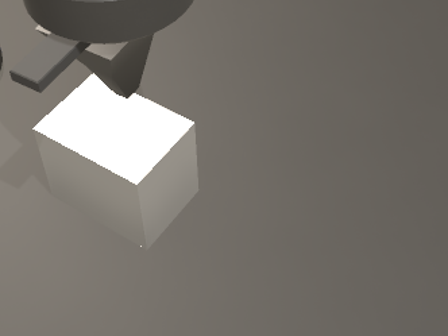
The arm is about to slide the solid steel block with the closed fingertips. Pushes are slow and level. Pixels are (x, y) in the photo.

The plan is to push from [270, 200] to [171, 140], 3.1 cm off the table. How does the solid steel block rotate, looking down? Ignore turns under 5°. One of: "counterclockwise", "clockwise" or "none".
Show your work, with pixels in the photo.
In the photo, it goes mostly left.
The center of mass is at [120, 161]. Projected to the push's height, it's at [119, 155].
The push's line passes above the center of mass.
Pushing left, above the center of mass, turns it counterclockwise.
Answer: counterclockwise
